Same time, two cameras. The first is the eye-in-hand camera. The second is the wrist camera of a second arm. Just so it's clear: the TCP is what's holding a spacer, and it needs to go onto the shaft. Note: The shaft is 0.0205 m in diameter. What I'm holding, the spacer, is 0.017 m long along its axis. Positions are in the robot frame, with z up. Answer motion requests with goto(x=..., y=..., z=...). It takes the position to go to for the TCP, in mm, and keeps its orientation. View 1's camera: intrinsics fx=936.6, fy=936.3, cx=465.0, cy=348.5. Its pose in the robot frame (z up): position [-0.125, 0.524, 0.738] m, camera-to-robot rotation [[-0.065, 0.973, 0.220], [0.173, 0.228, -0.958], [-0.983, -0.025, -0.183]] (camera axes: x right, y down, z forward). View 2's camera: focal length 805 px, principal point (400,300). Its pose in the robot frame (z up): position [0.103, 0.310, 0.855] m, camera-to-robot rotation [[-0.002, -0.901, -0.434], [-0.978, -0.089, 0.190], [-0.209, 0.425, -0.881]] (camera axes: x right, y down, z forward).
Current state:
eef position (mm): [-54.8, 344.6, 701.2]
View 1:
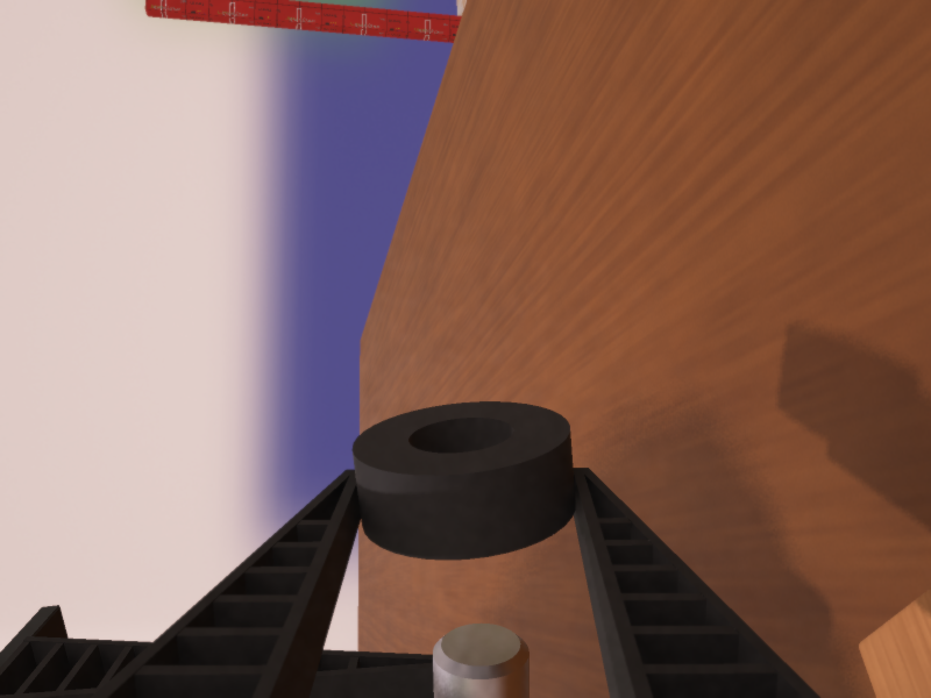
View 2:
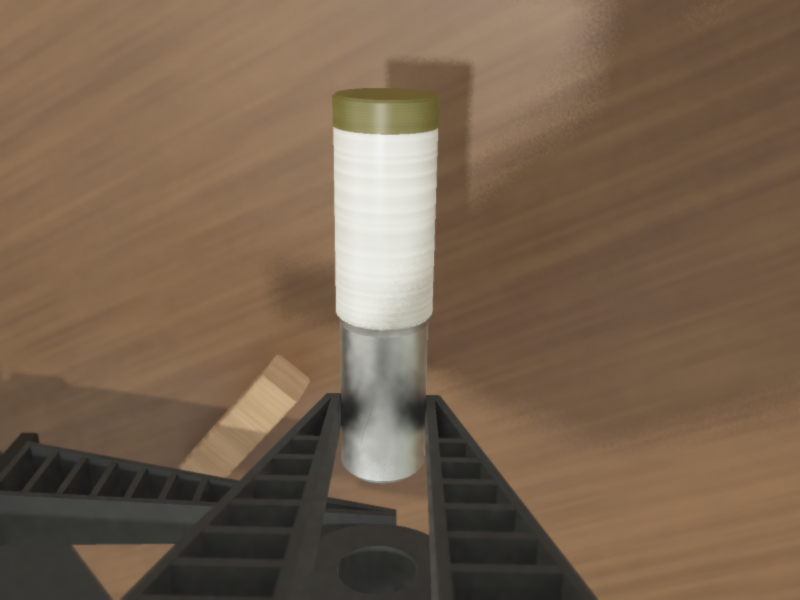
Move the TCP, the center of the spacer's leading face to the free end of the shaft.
goto(x=-24.5, y=343.9, z=696.5)
